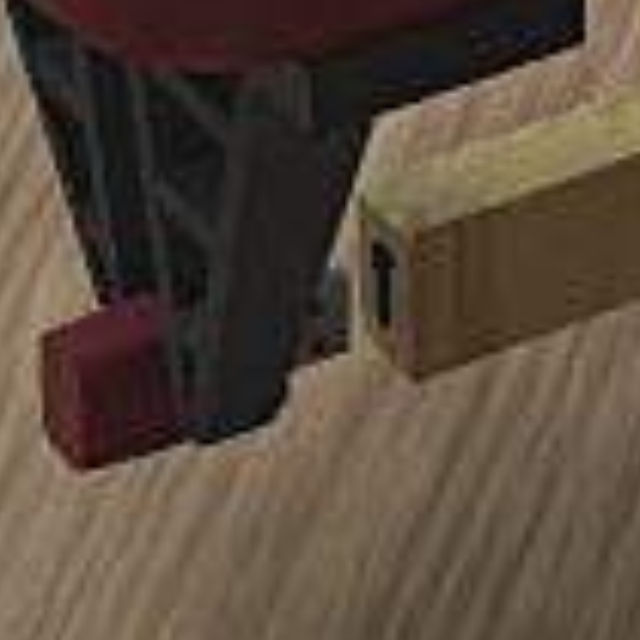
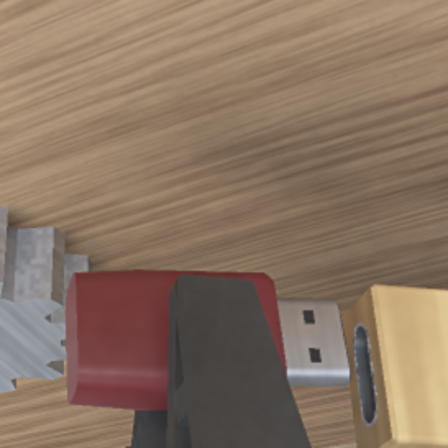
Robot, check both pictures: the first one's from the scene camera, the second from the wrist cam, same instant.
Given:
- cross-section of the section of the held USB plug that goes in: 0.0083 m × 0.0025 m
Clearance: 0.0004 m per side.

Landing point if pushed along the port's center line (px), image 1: (373,296)
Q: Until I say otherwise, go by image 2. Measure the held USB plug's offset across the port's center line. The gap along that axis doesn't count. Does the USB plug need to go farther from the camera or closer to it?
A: Farther from the camera, by 1.0 mm.
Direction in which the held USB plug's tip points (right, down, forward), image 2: [0.98, 0.07, 0.17]
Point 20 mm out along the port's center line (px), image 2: (158,359)
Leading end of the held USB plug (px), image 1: (343,307)
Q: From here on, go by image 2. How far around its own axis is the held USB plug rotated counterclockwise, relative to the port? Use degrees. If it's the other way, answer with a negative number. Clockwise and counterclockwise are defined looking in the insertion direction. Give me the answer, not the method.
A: 2
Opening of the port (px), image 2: (364,373)
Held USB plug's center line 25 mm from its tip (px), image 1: (68,400)
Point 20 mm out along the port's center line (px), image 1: (163,366)
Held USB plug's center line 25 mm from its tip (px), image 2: (78,337)
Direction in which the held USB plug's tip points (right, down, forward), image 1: [0.87, -0.22, 0.44]
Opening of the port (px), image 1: (384,286)
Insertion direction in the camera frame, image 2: [0.98, 0.12, 0.16]
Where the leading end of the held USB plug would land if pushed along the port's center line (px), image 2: (369,343)
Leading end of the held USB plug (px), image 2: (341,341)
